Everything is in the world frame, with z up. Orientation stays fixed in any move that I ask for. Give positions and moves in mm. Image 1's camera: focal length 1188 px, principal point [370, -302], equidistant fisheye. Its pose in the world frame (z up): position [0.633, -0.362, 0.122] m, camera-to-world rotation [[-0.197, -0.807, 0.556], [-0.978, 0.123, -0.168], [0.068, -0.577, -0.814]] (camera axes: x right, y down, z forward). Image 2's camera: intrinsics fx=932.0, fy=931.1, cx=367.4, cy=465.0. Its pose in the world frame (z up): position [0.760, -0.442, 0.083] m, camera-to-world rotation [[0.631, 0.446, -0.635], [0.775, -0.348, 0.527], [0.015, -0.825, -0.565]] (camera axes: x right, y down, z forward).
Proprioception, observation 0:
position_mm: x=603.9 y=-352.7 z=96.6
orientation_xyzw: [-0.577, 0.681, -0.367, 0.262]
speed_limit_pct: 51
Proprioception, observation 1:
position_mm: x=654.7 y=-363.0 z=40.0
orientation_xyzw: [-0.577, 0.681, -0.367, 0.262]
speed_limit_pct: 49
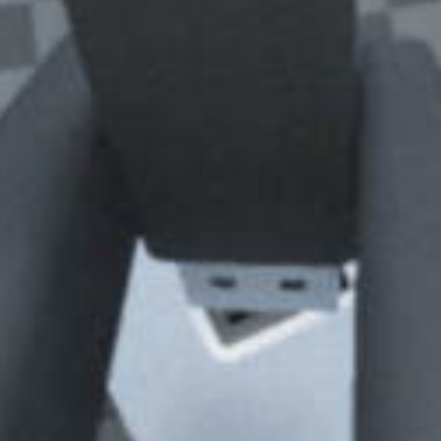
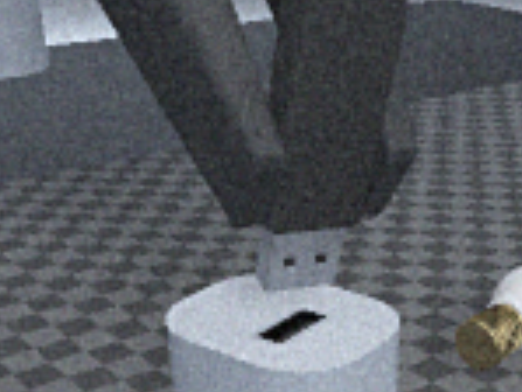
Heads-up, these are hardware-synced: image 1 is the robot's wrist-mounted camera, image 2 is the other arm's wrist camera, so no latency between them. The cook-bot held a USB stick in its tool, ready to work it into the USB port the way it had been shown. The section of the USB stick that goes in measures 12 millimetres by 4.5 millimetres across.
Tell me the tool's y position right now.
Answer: -363.0 mm
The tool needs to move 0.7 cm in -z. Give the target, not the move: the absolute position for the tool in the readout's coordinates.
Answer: x=654.7 y=-363.0 z=33.0
